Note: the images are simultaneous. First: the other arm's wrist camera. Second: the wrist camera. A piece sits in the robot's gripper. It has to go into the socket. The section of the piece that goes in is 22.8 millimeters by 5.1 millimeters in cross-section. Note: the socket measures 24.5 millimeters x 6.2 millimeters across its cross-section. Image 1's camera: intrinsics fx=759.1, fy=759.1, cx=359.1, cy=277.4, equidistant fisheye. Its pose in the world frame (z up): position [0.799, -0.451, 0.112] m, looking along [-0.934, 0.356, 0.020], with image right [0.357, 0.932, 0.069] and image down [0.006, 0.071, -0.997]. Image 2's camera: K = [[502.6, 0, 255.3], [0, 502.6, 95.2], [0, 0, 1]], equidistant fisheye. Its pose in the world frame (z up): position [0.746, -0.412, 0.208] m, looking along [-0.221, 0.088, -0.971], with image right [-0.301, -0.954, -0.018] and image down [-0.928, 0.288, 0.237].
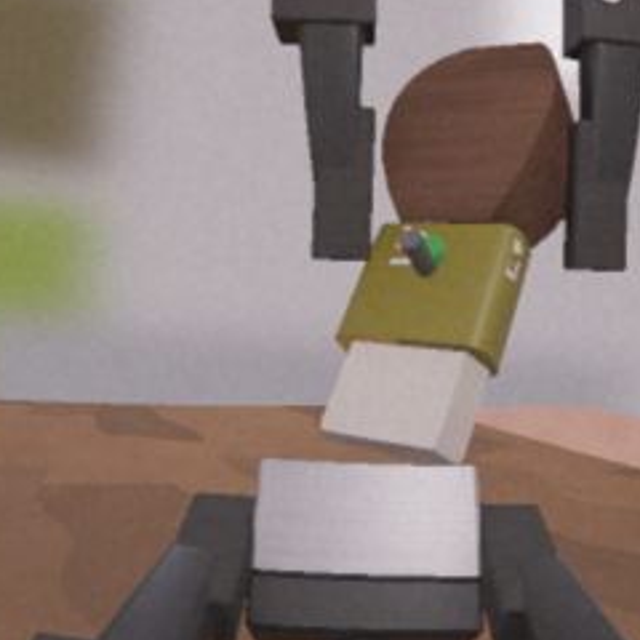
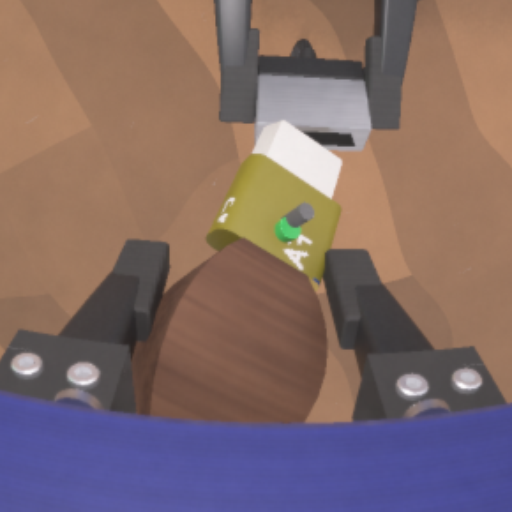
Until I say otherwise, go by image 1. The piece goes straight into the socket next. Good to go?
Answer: Not yet. Tilt the piece's rear end 18 deg left and 9 deg away from the camera, pivoting on its tip. Turn it 26 deg counterclockwise, as seen from its rear end. Shift the piece 2 mm left and 3 mm away from the camera. Then guide it straight in.
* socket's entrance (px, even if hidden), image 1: (367, 478)
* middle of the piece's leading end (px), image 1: (381, 446)
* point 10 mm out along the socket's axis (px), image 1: (369, 416)
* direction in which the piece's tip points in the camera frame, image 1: [-0.34, 0.82, -0.47]
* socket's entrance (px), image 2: (312, 138)
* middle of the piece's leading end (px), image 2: (307, 144)
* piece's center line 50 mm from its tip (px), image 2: (239, 324)
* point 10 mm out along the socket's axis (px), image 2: (313, 172)
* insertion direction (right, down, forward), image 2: [0.02, -0.78, 0.62]
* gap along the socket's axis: 4 mm
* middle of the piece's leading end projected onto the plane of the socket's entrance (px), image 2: (307, 132)
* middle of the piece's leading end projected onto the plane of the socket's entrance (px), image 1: (380, 471)
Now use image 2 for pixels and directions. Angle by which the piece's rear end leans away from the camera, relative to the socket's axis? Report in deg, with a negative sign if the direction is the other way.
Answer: -12
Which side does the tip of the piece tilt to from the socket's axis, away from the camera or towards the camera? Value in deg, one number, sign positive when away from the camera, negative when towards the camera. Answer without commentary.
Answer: 12
